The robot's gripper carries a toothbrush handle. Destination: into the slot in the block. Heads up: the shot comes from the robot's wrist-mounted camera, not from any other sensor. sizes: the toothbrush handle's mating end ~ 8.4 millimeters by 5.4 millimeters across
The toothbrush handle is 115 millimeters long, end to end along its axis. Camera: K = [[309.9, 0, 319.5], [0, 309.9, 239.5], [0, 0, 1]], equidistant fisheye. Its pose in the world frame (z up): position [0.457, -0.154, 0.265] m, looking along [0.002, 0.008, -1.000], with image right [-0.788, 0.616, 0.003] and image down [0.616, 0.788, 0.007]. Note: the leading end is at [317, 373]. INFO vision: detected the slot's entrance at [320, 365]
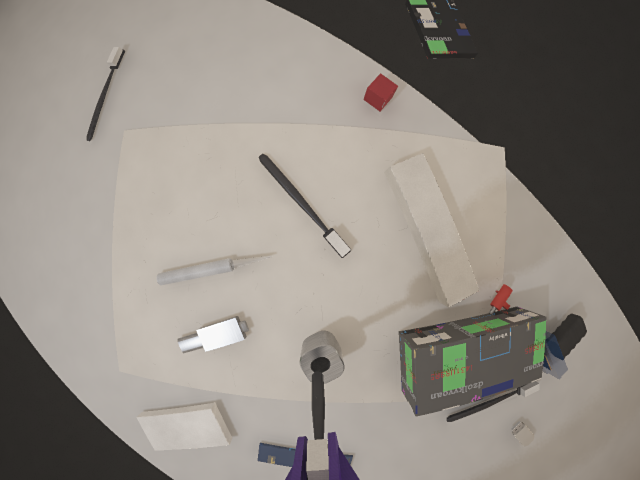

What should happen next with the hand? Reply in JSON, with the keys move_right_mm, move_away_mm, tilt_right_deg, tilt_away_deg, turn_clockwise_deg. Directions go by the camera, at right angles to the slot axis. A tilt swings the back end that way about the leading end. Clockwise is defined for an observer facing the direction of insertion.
{"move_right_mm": 2.2, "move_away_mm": 0.3, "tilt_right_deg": -1, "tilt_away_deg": -2, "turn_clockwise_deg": -23}
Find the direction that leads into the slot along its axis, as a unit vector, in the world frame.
[0.00, 0.00, -1.00]
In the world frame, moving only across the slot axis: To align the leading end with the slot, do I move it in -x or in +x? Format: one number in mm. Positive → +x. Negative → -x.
-1.6
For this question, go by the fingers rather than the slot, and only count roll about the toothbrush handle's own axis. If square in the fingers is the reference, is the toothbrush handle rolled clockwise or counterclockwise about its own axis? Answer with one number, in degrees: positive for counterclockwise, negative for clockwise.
-5
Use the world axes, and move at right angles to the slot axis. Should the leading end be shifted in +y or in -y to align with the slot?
+y
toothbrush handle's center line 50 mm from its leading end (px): [318, 410]
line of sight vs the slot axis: 24°
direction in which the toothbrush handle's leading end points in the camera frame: [-0.02, -0.04, 1.00]
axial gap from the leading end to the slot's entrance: 16.2 mm
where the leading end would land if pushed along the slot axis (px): [317, 364]
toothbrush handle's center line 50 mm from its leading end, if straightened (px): [317, 408]
